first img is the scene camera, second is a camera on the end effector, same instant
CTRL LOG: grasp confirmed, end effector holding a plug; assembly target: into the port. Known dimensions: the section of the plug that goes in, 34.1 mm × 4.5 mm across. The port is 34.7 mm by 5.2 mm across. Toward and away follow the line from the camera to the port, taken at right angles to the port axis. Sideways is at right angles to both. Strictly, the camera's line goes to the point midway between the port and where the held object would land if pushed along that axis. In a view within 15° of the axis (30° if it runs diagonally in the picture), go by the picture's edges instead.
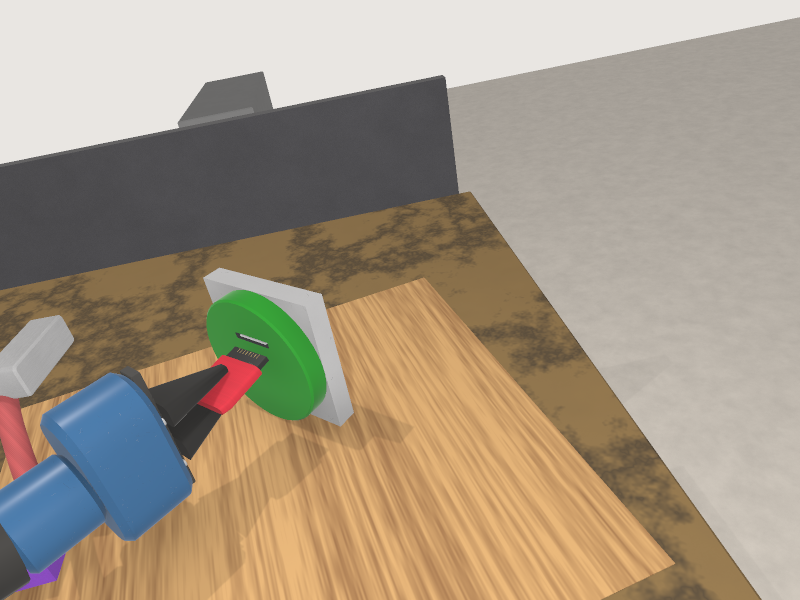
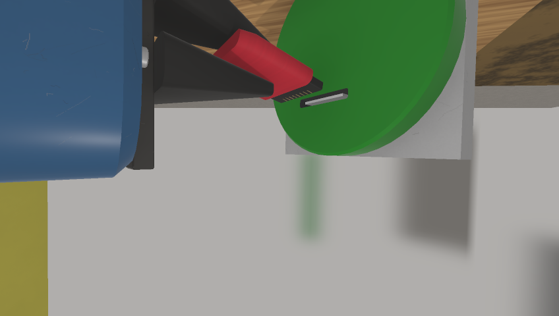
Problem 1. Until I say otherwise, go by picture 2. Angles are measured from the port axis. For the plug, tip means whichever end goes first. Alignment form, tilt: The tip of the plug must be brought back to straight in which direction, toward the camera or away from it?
The tip must be brought back 4° away from the camera.
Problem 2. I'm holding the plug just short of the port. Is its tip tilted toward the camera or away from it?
Toward the camera.
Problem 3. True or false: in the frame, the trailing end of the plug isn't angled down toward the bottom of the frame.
True
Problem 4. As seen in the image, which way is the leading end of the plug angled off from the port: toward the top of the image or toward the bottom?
bottom
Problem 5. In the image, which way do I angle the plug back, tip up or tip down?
Tip up
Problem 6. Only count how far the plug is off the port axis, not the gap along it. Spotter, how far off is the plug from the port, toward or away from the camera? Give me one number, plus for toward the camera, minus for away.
-9 mm
